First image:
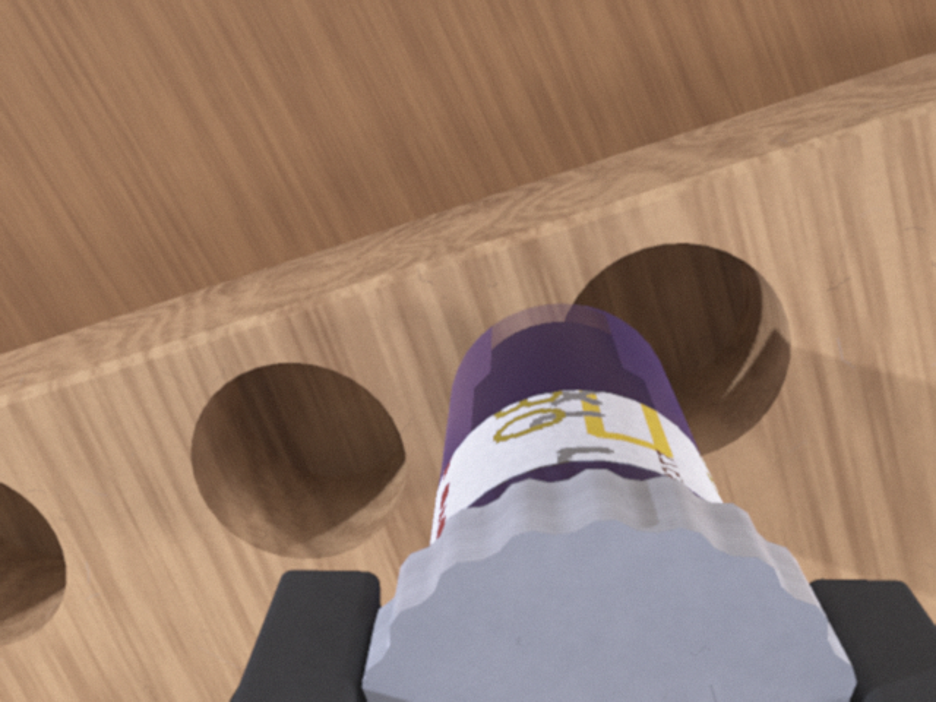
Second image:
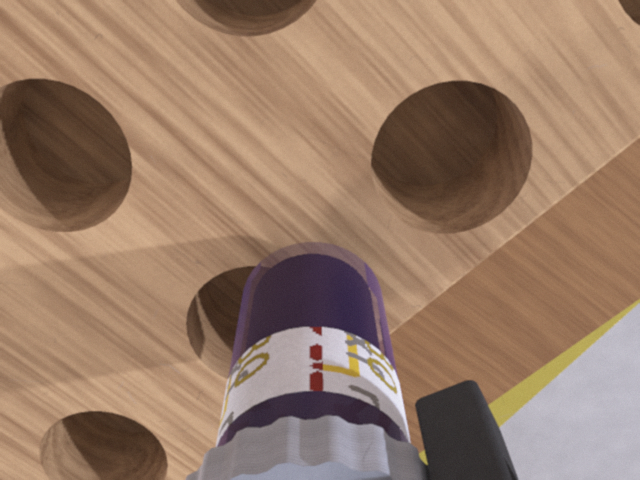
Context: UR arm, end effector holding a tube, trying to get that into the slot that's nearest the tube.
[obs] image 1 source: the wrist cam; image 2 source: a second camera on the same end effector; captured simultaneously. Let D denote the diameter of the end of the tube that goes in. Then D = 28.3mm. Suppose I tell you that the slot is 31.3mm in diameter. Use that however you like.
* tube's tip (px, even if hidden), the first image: (558, 404)
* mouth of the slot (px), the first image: (673, 355)
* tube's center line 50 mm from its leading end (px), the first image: (590, 636)
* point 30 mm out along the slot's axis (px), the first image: (719, 450)
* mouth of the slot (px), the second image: (257, 328)
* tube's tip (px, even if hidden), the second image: (312, 302)
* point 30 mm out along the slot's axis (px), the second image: (245, 421)
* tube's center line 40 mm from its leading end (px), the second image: (313, 441)
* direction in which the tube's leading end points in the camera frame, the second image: [0.00, -0.44, 0.90]
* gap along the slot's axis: 7 mm
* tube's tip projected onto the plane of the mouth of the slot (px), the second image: (312, 284)
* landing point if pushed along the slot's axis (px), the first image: (555, 385)
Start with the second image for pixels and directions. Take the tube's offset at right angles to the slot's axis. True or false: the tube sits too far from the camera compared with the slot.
False
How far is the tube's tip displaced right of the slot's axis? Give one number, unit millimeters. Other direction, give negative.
11
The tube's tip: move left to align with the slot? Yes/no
yes
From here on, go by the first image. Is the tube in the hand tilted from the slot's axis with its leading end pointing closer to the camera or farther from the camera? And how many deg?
0°
